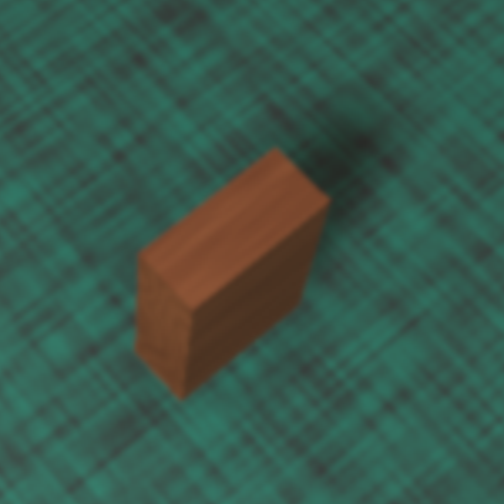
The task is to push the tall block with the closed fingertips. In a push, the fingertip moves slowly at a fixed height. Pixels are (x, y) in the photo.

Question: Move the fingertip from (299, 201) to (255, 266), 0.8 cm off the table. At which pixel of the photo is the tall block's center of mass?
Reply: (225, 281)

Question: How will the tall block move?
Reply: It slides along with almost no turn.
